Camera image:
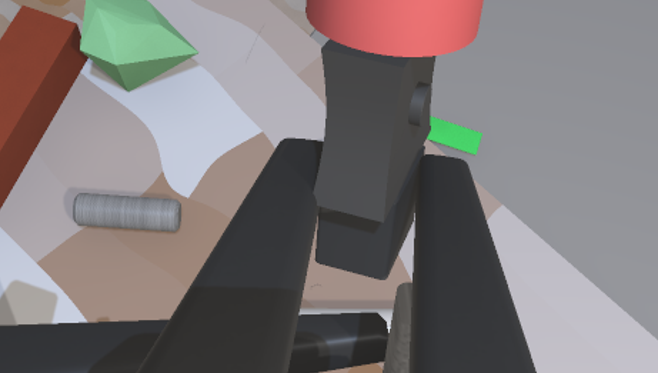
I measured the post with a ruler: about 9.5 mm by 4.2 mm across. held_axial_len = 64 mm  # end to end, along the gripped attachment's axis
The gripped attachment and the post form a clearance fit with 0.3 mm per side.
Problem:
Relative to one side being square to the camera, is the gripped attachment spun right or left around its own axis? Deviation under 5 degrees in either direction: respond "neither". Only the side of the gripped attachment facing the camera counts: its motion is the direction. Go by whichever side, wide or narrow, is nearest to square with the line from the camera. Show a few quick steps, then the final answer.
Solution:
Across its leading end, its midline runs from (331, 232) to (401, 249)
Square to the camera, that would run from (330, 236) to (402, 245)
So it's rolled about 13° left
Answer: left

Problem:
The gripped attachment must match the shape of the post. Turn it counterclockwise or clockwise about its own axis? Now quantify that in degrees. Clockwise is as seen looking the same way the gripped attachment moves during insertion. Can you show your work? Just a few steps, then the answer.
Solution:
Across its leading end, its midline runs from (331, 232) to (401, 249)
Matched to the post, that would run from (330, 239) to (402, 242)
So it's rolled about 20° clockwise
Answer: counterclockwise, 20 degrees

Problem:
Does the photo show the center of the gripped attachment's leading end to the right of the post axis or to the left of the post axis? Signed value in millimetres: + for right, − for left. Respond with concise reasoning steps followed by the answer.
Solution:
Leading end at (366, 240), post at (412, 303)
Gap along the axis ≈ 8.9 mm
Pushed straight on, it lands at (359, 290)
Its miss has a component of 54.7 px left
Scale that way ≈ 7.0 px/mm
Offset = 54.7 / 7.0 = 7.8 mm
Answer: -7.8

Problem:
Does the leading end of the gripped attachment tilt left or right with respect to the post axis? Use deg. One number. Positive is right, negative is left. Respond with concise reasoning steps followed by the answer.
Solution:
Leading end at (366, 240)
30 mm back along its center line: (390, 35)
If it were straight, that would be at (394, 36)
The difference has a component of 4.0 px left
At about 8.59 px/mm, that's 4.0 / 8.59 = 0.5 mm
Its tail end leans asin(0.5 / 30) = 1° that way, so its leading end points right
Answer: 1

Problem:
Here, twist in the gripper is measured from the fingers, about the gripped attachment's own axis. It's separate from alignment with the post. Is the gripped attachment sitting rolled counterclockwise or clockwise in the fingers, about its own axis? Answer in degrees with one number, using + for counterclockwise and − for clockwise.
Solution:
-13

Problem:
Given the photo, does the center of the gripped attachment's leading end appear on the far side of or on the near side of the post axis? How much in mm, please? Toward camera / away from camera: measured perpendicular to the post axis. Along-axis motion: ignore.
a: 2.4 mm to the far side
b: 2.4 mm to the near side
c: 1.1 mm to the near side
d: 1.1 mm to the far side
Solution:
d

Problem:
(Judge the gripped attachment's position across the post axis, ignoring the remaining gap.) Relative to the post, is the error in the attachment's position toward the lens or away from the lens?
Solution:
Away from the lens

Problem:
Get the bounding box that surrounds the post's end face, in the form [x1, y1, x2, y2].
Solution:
[396, 282, 428, 326]

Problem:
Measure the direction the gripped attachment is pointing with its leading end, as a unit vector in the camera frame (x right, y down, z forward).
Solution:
[-0.12, 0.79, 0.60]
